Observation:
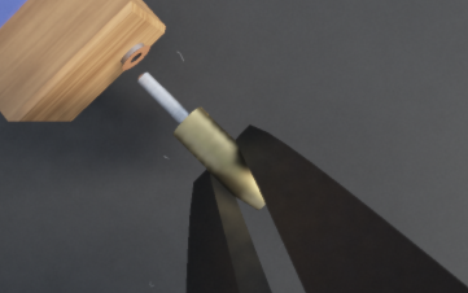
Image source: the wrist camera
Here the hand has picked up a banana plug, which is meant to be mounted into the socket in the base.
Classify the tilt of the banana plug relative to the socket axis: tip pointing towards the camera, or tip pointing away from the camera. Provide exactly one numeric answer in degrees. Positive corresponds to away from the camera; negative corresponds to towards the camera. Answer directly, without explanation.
2
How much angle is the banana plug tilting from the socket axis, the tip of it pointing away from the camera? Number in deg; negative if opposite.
2
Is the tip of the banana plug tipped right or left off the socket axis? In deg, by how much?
Left, 4 degrees
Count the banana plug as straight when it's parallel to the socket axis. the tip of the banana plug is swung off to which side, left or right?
left
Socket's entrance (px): (136, 57)
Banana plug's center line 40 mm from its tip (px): (246, 179)
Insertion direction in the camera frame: [-0.64, -0.75, 0.18]
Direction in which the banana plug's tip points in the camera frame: [-0.69, -0.69, 0.20]
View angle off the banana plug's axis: 74 degrees
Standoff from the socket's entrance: 5.6 mm
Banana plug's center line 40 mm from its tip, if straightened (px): (237, 187)
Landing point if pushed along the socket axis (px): (128, 61)
